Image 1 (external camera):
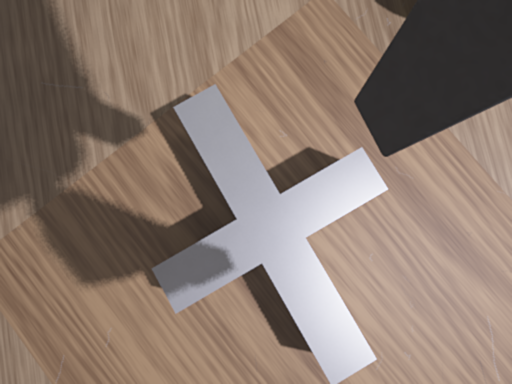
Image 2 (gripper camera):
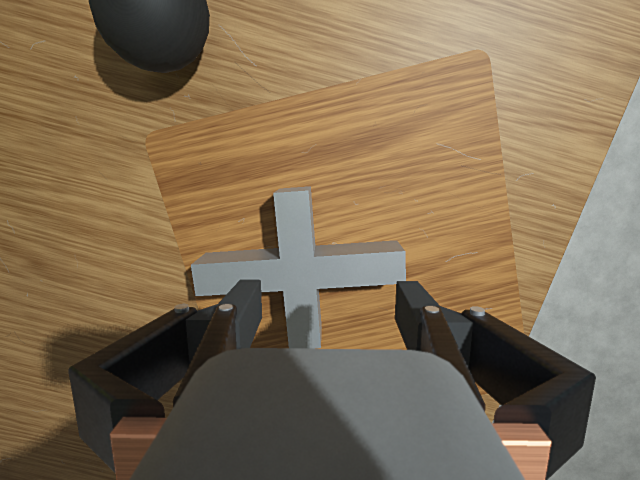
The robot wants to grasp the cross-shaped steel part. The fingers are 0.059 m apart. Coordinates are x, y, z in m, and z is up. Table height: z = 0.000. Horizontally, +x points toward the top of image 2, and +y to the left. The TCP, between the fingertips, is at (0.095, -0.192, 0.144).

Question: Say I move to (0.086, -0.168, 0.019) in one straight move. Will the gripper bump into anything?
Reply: Yes.

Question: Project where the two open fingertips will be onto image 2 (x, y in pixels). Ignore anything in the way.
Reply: (259, 248) and (335, 249)

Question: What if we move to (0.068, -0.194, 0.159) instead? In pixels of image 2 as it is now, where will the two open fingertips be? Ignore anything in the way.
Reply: (262, 374) and (403, 375)

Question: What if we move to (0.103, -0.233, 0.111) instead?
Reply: (349, 261) and (463, 262)

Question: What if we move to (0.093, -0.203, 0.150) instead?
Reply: (284, 309) and (423, 311)

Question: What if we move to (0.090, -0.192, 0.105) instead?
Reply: (274, 281) and (382, 282)

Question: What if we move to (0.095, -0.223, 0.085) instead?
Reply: (330, 262) and (430, 262)

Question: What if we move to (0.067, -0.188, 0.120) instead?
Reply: (263, 331) and (376, 333)

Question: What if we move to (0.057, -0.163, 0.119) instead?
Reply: (218, 348) and (328, 349)

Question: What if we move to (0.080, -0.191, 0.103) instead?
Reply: (272, 296) and (377, 297)
